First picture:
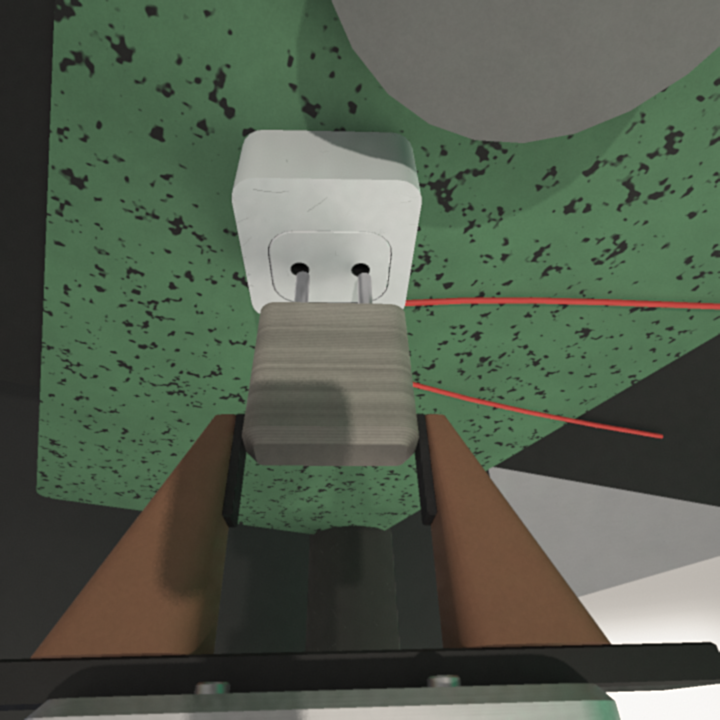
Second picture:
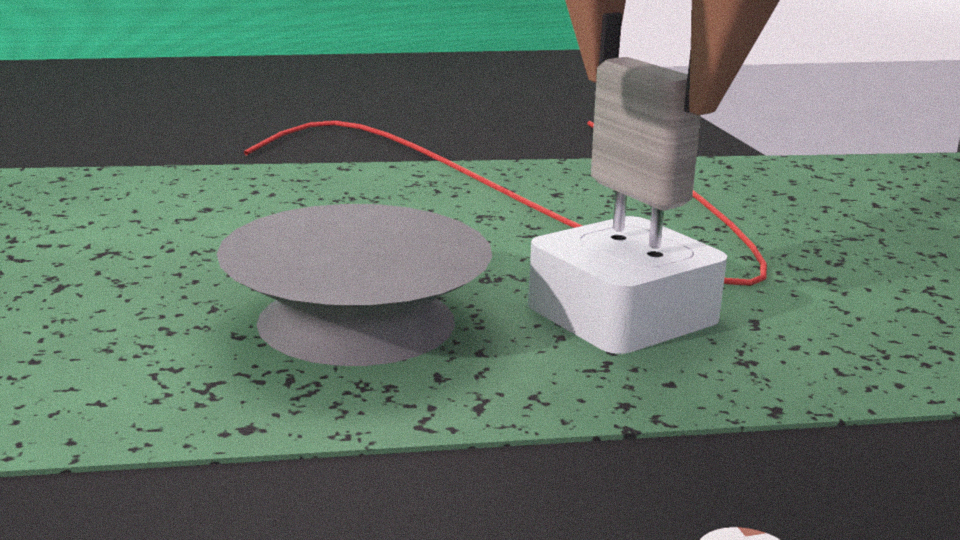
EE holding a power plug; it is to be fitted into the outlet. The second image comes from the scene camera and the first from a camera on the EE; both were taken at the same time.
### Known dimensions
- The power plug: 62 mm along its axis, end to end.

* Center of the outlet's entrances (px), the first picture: (330, 269)
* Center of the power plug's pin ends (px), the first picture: (333, 276)
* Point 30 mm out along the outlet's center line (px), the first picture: (329, 344)
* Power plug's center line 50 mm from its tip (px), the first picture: (331, 412)
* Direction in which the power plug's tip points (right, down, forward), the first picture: [-0.02, -0.77, 0.63]
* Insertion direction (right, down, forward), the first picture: [-0.03, -0.79, 0.61]
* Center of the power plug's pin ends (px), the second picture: (636, 238)
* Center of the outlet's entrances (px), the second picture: (636, 245)
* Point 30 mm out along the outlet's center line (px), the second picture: (644, 165)
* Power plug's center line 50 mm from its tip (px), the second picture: (646, 102)
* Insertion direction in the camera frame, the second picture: [-0.03, 0.92, 0.38]
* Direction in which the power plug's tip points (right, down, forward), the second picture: [-0.02, 0.92, 0.40]
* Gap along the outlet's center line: 0.0024 m
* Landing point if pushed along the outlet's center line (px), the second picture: (635, 244)
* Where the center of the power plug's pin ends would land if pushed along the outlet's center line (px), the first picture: (333, 271)

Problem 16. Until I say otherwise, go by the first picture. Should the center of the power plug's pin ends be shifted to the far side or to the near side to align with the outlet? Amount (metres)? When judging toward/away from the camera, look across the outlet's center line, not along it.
Near side, 0.0006 m

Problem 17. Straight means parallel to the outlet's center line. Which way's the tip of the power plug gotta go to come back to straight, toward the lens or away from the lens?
Toward

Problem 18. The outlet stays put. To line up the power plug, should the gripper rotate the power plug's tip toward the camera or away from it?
Rotate the tip 1.7° toward the camera.

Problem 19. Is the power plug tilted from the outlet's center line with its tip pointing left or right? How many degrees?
Right, 0.5°
